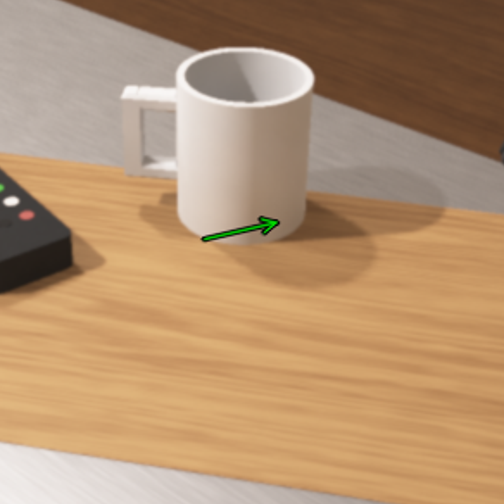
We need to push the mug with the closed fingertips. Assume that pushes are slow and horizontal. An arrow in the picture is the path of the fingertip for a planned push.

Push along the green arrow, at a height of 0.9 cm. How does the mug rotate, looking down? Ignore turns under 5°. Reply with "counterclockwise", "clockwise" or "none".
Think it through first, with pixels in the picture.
The push goes from [204, 239] to [276, 222].
In the picture, it goes mostly right.
The center of mass is at [230, 153]. Projected to the push's height, it's at [230, 194].
The push's line passes below the center of mass.
Pushing right, below the center of mass, turns it counterclockwise.
Answer: counterclockwise
